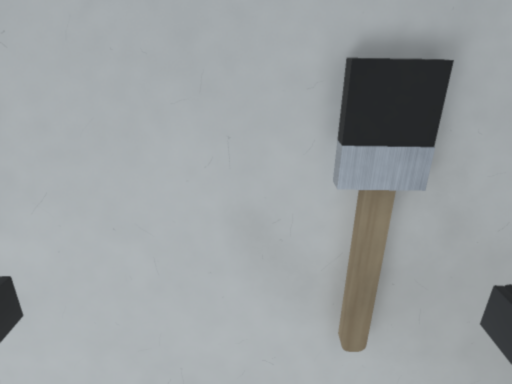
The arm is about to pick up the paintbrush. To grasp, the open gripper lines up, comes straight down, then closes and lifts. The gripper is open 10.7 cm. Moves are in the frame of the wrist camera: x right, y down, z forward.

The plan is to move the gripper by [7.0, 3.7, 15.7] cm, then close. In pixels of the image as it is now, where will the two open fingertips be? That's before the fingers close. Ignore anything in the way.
[279, 281] and [436, 284]

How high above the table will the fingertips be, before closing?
0.7 cm

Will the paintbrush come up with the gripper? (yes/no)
yes

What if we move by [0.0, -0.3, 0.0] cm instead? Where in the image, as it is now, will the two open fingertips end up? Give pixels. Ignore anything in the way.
[18, 284] and [485, 293]

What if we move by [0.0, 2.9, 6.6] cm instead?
[126, 317] and [381, 321]

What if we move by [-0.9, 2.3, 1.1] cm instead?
[15, 370] and [423, 377]
